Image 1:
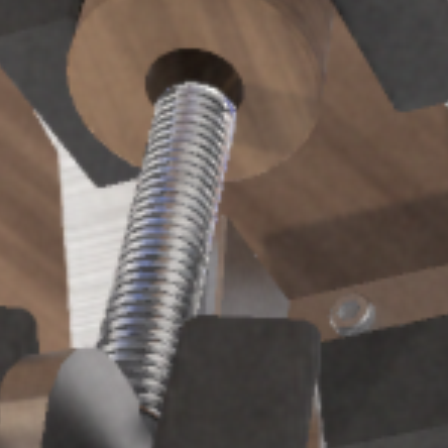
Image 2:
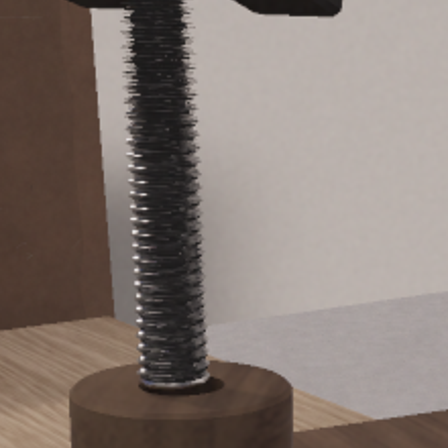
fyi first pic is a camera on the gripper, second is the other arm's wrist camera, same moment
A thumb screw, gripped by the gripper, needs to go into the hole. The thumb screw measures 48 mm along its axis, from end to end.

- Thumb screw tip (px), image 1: (196, 111)
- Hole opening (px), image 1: (194, 88)
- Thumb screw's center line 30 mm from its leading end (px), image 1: (126, 421)
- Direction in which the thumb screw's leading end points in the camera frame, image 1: [0.06, -0.64, 0.76]
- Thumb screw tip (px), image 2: (174, 380)
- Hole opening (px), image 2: (181, 384)
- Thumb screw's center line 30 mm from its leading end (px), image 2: (156, 6)
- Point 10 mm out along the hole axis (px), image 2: (179, 267)
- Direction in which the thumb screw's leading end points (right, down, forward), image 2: [0.01, 0.97, 0.26]
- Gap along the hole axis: 1 mm
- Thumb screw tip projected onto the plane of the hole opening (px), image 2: (174, 389)
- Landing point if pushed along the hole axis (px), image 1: (197, 105)
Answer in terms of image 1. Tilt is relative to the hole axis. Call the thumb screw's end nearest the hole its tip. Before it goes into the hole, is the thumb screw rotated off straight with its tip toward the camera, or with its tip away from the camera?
It's rotated with its tip toward the camera.
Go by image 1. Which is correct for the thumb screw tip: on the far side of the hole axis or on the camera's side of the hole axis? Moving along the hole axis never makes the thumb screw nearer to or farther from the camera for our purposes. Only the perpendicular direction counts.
Far side
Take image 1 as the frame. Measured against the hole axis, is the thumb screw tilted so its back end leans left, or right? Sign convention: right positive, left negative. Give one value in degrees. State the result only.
0
